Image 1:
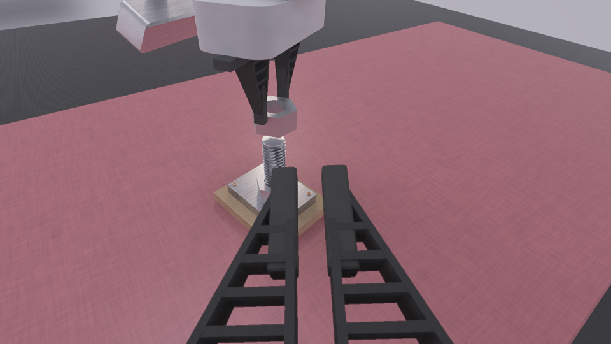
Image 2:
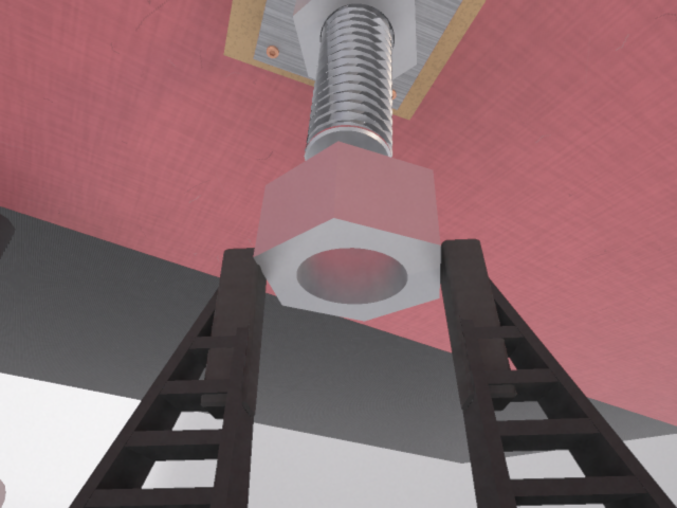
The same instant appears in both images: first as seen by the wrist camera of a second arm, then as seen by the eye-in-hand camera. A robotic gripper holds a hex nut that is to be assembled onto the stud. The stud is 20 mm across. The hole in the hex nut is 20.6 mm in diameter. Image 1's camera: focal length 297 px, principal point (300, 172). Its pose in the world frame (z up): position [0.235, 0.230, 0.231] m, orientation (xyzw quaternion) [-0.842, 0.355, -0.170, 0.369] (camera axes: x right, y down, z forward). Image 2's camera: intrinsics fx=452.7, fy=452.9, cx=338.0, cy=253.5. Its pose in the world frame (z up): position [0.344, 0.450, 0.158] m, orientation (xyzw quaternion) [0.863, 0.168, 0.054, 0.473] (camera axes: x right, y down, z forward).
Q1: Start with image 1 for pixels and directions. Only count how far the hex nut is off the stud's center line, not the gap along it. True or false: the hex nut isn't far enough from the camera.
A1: False

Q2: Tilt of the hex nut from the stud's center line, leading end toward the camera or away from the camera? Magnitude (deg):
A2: toward, 1°

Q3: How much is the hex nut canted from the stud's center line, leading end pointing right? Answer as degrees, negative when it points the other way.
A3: -1

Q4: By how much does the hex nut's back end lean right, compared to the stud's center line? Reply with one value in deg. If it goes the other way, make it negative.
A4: 1

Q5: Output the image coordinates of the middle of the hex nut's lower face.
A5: (274, 125)

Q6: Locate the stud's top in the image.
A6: (273, 139)

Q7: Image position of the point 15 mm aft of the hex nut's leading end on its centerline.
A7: (273, 108)

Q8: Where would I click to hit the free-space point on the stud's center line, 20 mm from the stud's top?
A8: (272, 118)

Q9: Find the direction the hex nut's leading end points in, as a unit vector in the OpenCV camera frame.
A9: [-0.03, 0.76, 0.65]

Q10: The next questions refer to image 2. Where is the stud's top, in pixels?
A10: (347, 162)

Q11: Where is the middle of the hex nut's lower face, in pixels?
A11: (353, 207)

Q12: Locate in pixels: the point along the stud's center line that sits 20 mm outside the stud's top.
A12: (342, 236)

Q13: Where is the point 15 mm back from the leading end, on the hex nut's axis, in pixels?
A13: (352, 269)

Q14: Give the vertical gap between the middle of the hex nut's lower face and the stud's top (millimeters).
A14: 12 mm

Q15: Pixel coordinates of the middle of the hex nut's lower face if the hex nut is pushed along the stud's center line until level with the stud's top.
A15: (356, 164)

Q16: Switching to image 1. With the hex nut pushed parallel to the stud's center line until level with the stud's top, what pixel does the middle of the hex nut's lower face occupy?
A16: (274, 138)
